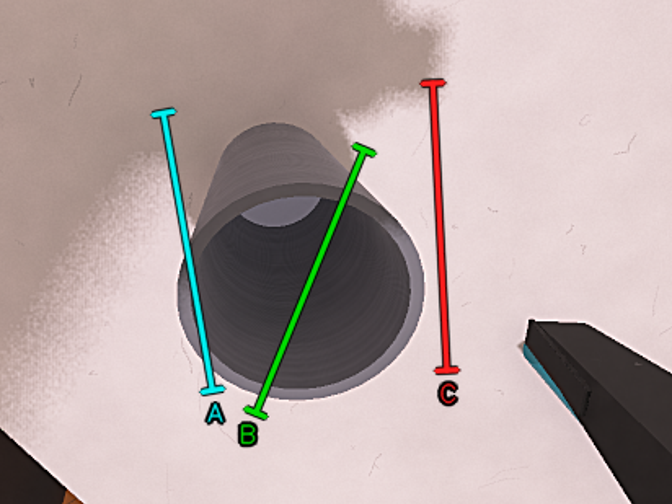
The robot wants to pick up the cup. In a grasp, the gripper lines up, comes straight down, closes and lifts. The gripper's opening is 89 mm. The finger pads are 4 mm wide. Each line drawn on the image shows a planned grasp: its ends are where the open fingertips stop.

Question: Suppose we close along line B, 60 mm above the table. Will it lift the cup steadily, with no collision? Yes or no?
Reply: Yes
